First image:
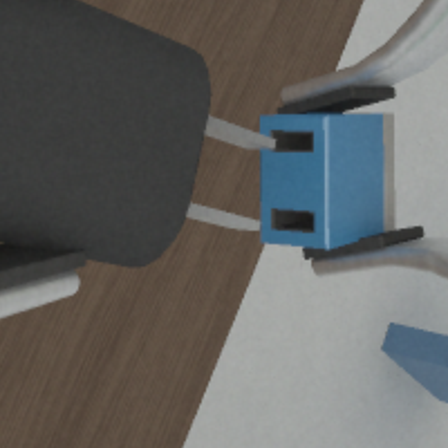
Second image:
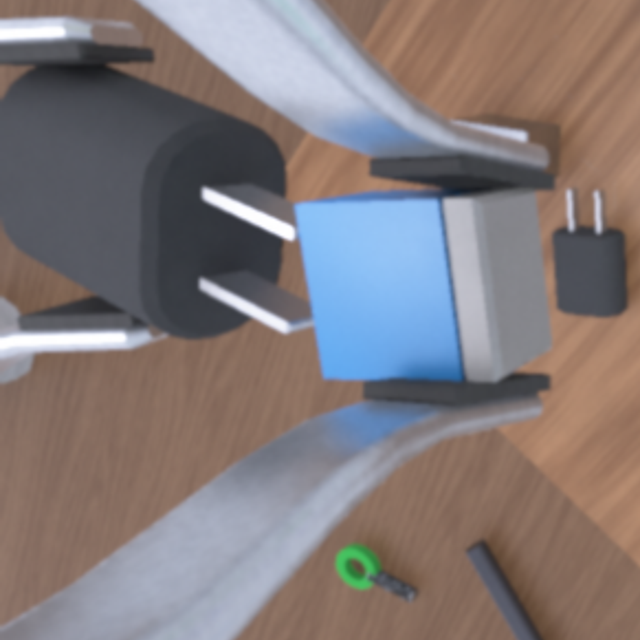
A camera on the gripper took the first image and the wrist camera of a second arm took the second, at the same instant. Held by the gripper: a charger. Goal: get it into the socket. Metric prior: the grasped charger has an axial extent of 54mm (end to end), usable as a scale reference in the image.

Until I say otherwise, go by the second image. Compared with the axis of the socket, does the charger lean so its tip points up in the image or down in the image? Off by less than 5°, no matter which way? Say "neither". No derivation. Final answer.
down
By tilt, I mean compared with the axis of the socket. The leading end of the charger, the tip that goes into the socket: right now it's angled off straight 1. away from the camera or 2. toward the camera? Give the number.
2
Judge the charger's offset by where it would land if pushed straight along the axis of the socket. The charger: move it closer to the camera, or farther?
Closer
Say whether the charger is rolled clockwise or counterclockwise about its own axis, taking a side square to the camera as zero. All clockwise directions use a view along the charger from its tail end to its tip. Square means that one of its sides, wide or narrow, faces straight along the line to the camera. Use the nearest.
clockwise
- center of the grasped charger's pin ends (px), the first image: (255, 184)
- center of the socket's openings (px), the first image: (291, 181)
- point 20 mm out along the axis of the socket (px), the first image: (213, 193)
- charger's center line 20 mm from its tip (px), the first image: (151, 153)
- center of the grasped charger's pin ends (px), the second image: (314, 278)
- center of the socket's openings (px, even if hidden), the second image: (346, 281)
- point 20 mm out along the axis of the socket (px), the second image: (214, 282)
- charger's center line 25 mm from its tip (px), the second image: (192, 219)
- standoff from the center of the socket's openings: 6.8 mm
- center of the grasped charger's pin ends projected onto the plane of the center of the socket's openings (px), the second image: (359, 278)
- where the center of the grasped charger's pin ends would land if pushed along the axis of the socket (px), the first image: (280, 181)
